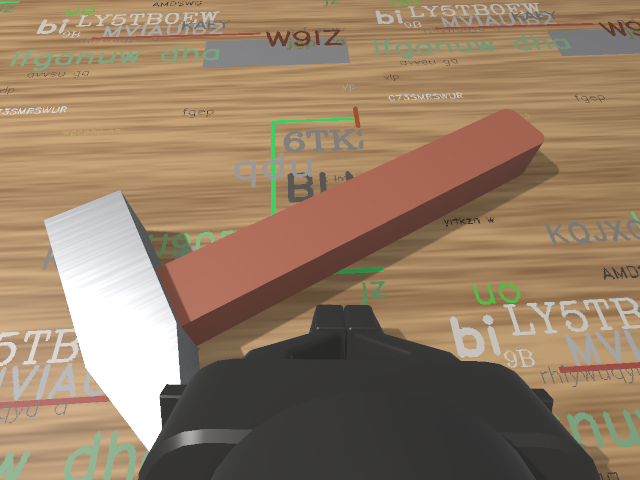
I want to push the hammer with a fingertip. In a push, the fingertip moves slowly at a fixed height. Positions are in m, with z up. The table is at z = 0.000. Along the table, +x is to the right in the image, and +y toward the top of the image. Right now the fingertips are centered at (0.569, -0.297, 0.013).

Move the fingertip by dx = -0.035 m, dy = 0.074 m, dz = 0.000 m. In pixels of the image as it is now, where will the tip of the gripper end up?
(269, 186)

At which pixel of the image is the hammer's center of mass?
(158, 303)

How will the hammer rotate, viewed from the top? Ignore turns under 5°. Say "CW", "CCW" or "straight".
CCW

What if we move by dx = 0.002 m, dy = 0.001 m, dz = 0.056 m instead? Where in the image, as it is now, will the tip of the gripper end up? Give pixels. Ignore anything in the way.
(361, 259)

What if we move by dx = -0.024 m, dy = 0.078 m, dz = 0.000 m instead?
(290, 180)

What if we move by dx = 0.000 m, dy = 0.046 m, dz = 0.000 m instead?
(340, 233)
